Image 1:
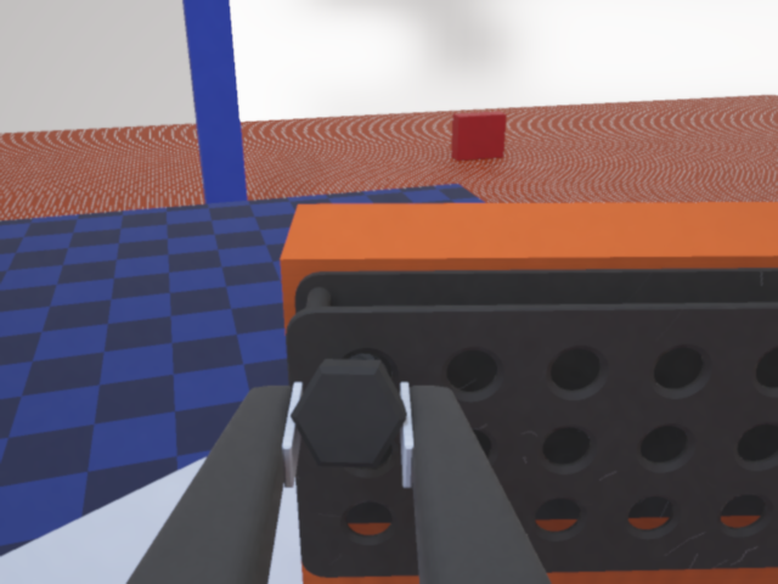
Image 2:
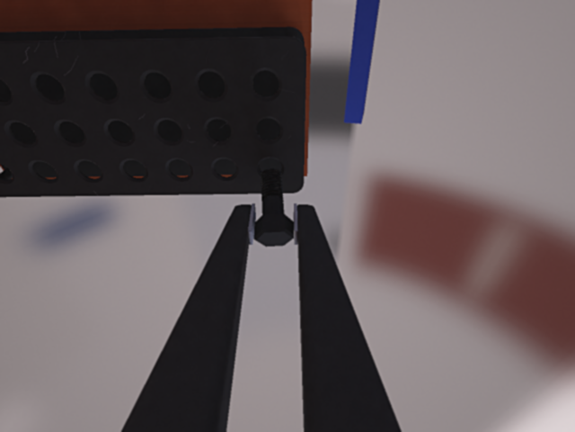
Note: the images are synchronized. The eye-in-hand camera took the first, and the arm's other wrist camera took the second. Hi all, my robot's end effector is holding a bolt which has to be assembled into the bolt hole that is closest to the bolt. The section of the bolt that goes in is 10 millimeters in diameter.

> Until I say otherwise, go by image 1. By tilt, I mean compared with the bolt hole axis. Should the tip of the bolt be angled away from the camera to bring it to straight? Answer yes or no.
no
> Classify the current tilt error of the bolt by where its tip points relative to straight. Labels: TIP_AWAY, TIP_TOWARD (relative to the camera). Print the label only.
TIP_AWAY
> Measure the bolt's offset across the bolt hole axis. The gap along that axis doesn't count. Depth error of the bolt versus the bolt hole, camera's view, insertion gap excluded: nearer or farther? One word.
nearer
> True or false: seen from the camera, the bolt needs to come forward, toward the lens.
False
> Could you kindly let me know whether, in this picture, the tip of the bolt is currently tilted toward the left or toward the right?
The tip is tilted toward the right.
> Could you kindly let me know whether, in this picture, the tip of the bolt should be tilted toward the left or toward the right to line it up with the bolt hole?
The tip should be tilted toward the left.
